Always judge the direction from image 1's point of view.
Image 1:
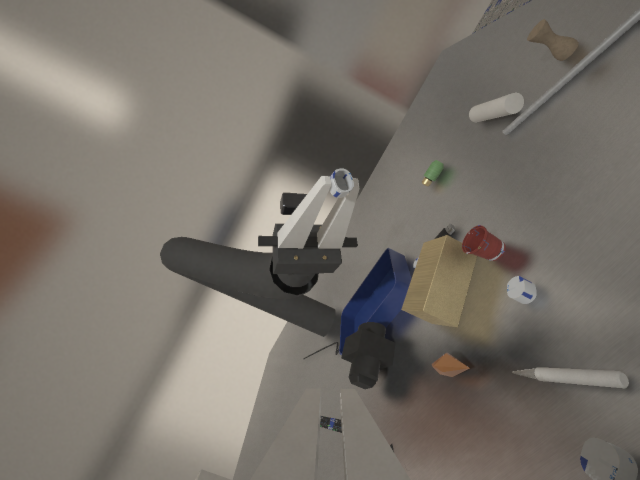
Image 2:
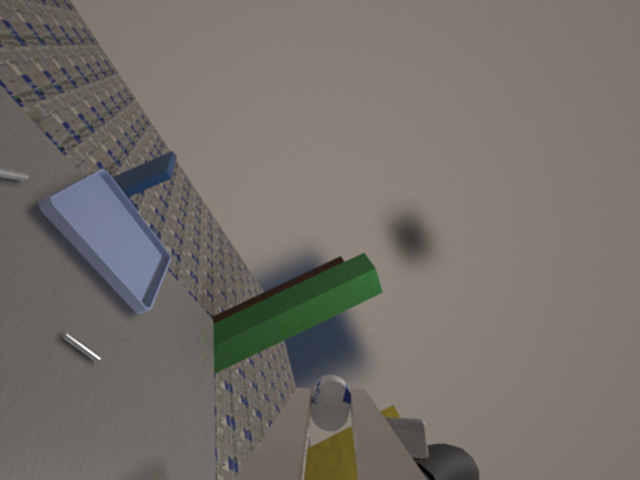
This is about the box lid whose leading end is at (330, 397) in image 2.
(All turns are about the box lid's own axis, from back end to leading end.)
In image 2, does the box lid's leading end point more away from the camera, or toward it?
away
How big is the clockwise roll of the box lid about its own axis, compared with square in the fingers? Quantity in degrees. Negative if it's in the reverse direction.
-16
